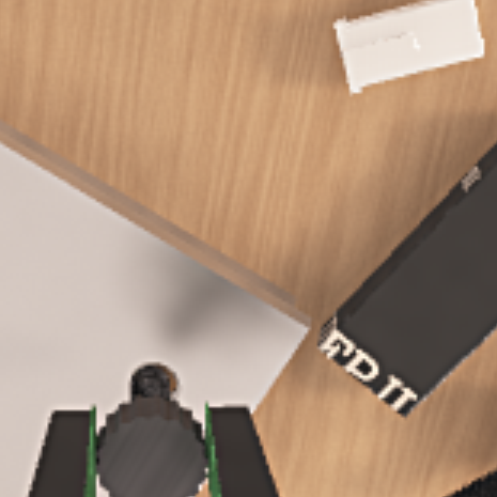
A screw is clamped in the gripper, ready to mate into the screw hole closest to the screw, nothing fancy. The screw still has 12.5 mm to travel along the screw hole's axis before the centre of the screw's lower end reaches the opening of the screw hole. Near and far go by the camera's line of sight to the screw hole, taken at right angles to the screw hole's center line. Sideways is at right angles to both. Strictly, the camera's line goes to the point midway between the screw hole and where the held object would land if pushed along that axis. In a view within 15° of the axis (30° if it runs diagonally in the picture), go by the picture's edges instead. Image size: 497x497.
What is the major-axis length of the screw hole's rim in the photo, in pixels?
42
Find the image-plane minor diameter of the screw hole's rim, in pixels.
37
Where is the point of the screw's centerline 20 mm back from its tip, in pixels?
x=150, y=431
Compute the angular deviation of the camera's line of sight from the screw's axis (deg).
26
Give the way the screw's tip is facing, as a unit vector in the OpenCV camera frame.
[-0.01, -0.33, 0.94]
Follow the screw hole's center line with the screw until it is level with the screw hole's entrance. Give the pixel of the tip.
x=162, y=357
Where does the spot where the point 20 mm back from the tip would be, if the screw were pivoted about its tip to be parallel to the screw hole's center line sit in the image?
x=125, y=429
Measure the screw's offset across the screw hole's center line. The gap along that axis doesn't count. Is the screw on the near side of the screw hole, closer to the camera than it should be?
Yes
